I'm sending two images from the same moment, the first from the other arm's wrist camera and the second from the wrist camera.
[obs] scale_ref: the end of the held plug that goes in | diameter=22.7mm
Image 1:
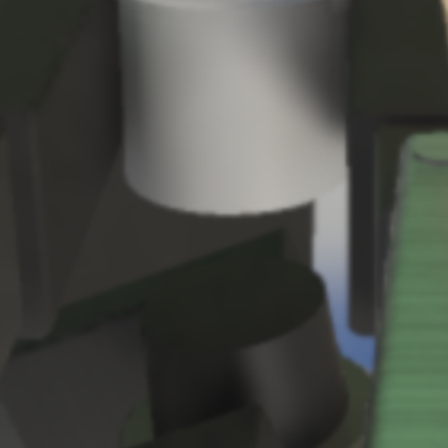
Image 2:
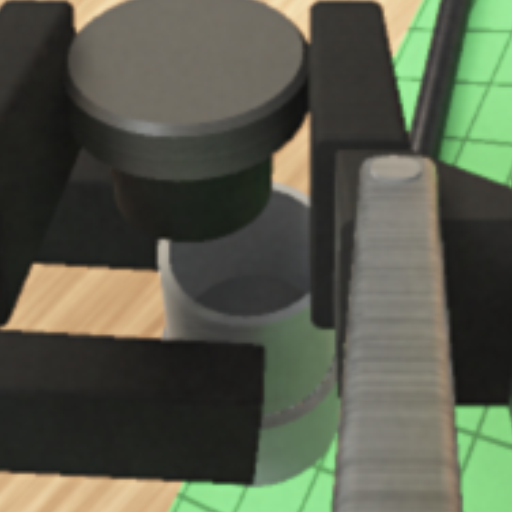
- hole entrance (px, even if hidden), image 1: (239, 165)
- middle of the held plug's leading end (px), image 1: (233, 302)
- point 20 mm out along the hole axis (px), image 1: (242, 320)
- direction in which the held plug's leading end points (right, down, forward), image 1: [-0.12, -0.96, -0.23]
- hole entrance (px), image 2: (248, 248)
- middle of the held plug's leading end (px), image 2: (194, 186)
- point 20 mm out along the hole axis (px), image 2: (244, 154)
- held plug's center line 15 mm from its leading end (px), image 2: (189, 100)
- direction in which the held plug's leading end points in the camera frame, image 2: [0.00, 0.85, 0.53]
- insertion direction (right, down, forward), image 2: [0.00, 0.78, 0.63]
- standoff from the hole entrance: 13.7 mm
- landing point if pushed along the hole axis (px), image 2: (199, 249)
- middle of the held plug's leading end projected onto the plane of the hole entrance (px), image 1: (230, 190)

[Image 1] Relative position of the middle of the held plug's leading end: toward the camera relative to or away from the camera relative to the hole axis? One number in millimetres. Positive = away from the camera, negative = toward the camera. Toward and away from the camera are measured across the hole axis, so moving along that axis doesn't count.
-7.1

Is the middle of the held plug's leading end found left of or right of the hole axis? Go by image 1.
left

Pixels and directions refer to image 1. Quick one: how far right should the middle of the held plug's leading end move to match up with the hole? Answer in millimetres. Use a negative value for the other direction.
+1.0
